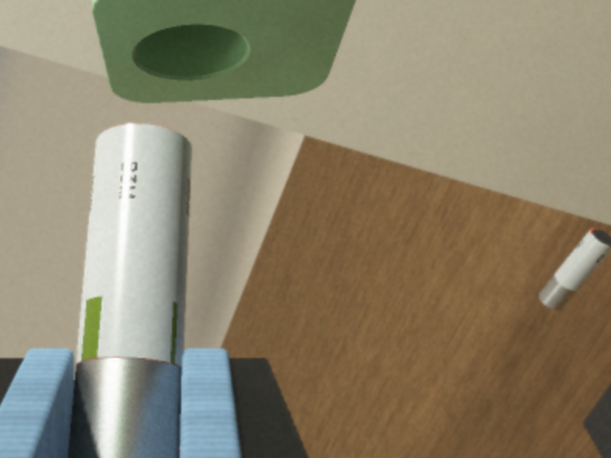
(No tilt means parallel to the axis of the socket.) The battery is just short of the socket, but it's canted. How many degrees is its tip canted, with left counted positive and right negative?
-5°

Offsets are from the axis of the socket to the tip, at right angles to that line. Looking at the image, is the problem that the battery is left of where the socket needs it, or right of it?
It's left of it.

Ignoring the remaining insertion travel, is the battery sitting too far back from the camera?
Yes.

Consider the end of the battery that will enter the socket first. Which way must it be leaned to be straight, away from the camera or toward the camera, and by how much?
Toward the camera, 6°
